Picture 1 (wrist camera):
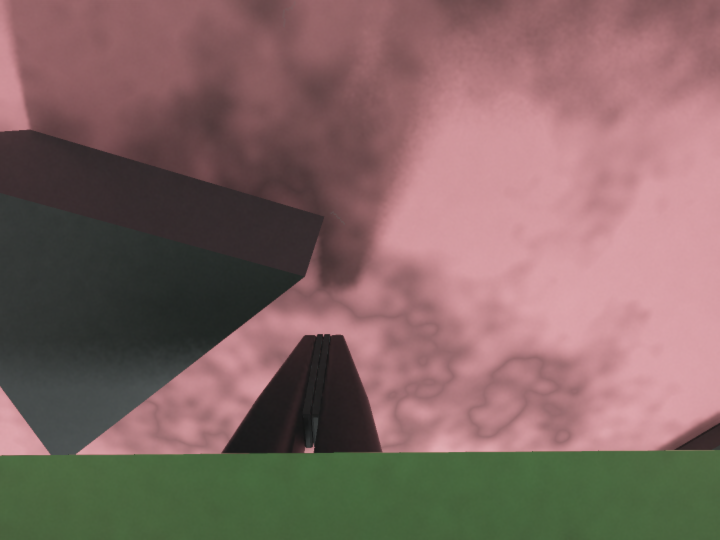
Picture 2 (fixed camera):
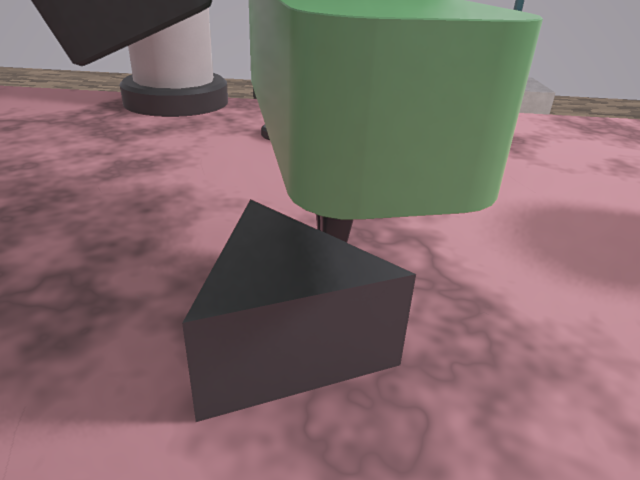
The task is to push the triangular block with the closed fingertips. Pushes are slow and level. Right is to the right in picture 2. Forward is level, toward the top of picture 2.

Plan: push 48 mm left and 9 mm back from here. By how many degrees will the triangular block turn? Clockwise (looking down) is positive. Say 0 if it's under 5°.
-27
